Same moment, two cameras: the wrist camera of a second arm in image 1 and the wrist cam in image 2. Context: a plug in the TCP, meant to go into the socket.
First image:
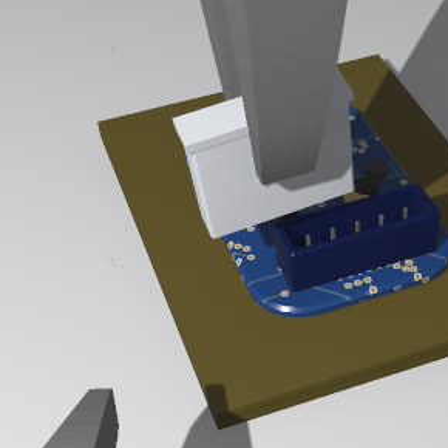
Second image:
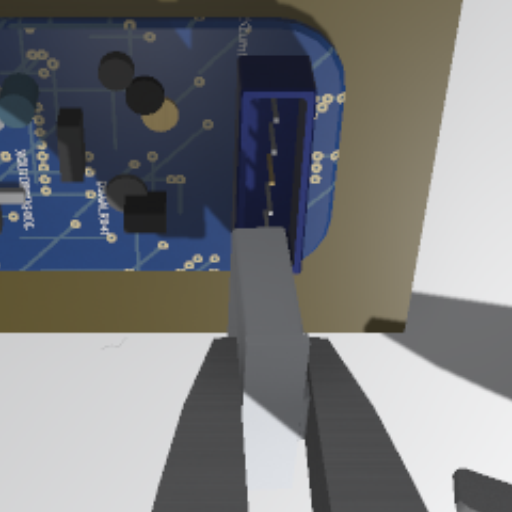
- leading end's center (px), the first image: (278, 203)
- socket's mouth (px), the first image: (357, 217)
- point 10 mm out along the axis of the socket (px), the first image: (357, 182)
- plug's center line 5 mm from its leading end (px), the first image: (275, 186)
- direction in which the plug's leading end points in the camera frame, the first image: [0.09, 0.59, 0.80]
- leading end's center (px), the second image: (253, 300)
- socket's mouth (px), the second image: (272, 188)
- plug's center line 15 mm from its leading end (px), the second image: (262, 366)
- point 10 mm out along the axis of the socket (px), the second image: (276, 224)
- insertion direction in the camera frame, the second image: [0.00, -0.64, 0.77]
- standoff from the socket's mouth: 8 mm
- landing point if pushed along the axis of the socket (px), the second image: (251, 272)
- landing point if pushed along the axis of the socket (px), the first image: (280, 229)
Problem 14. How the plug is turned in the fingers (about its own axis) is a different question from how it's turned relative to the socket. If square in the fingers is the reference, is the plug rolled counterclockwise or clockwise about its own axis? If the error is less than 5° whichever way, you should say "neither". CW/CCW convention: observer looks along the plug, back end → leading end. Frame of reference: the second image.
neither
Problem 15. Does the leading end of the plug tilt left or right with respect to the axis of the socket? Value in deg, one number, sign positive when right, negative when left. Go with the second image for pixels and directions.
-2
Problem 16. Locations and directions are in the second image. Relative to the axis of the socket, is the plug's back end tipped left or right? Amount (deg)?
2° right
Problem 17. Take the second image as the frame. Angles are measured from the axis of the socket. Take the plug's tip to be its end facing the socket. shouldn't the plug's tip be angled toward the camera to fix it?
no
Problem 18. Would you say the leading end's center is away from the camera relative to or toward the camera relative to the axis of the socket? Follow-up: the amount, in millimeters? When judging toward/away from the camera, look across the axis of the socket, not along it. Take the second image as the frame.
17 mm away
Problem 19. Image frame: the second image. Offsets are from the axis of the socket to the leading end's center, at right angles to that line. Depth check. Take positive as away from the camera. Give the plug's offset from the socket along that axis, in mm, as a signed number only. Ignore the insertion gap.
+17
